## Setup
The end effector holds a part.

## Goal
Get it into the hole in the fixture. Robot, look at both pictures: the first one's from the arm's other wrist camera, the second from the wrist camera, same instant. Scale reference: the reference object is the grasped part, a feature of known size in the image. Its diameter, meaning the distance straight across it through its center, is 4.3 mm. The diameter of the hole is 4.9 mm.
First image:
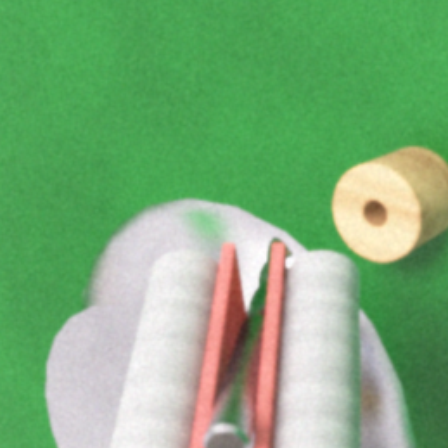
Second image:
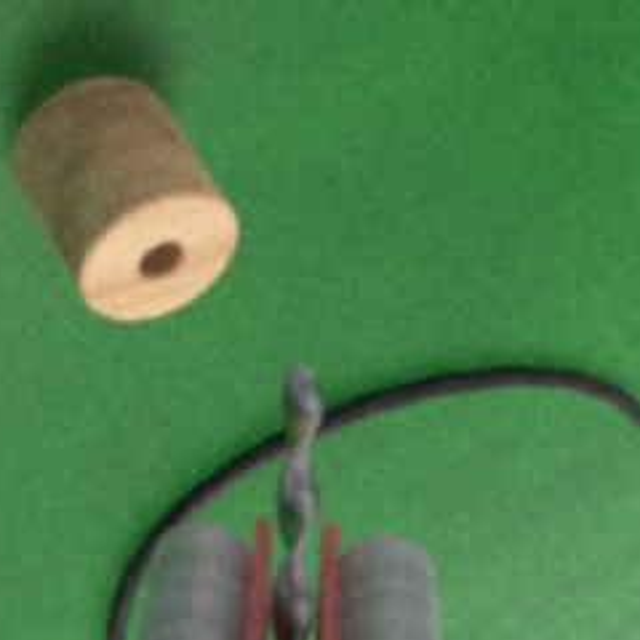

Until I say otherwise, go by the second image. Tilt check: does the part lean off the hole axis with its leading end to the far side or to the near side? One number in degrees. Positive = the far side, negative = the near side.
9
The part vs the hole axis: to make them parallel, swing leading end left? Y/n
Yes
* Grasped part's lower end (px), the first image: [281, 247]
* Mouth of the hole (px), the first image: [374, 214]
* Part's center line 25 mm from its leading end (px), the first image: [264, 309]
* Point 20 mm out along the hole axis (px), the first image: [308, 247]
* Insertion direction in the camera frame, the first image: [0.53, -0.30, 0.79]
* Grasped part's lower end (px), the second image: [305, 373]
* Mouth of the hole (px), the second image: [162, 261]
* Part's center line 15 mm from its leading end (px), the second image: [298, 511]
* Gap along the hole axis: 18.9 mm
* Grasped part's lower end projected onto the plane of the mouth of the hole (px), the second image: [214, 230]
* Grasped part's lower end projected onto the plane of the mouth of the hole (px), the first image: [345, 217]
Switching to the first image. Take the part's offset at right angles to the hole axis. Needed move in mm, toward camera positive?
5.9 mm
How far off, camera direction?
5.9 mm too far from the camera.
